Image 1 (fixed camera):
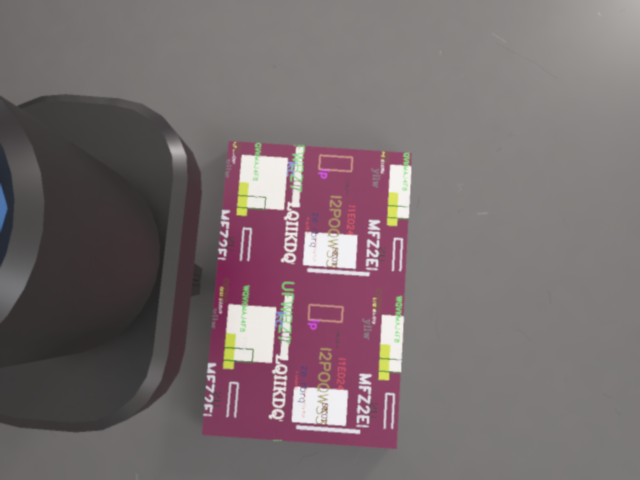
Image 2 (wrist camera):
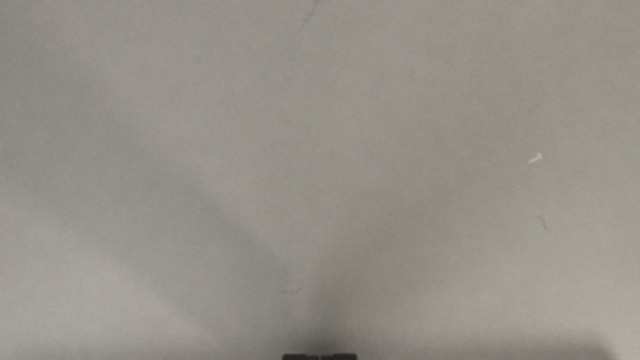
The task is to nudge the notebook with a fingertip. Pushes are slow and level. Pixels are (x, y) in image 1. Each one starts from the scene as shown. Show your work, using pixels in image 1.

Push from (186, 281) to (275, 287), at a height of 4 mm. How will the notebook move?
Center of mass: (310, 290)
The line of the push goes through the center of mass.
That leaves almost no lever to turn it.
Answer: It slides along with almost no turn.

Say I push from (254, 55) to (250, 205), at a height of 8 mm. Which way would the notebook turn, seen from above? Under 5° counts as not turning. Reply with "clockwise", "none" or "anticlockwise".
Center of mass: (310, 290)
Looking along the push, its line passes 31 mm right of the center of mass.
Pushing on the right turns it counterclockwise.
Answer: anticlockwise
